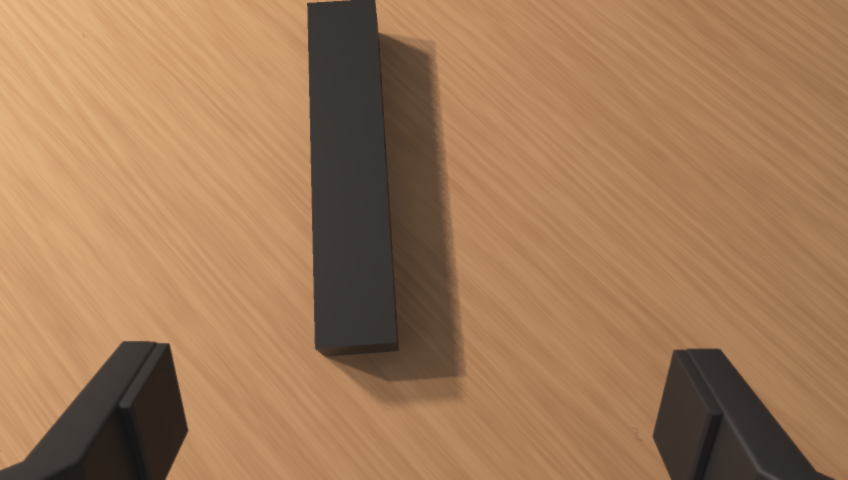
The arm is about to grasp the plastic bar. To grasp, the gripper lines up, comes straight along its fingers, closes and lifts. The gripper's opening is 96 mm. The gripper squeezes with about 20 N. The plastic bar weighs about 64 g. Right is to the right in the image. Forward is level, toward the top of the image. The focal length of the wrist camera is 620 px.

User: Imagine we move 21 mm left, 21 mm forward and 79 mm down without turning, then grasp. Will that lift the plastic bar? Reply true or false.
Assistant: true

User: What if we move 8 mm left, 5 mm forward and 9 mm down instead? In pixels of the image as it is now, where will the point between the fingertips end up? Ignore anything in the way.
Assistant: (382, 370)

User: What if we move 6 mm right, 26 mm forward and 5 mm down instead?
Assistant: (449, 273)
